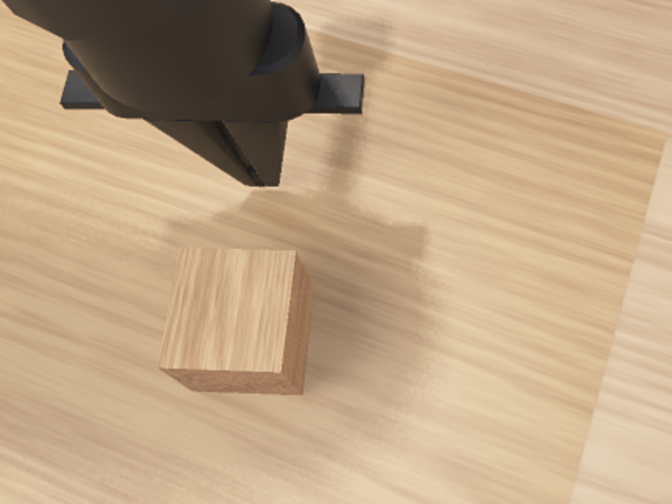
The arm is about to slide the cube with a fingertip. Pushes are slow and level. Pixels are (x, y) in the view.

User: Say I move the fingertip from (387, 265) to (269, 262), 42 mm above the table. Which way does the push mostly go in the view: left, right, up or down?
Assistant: left

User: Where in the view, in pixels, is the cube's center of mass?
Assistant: (242, 323)

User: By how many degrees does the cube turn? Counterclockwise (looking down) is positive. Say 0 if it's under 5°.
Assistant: 25
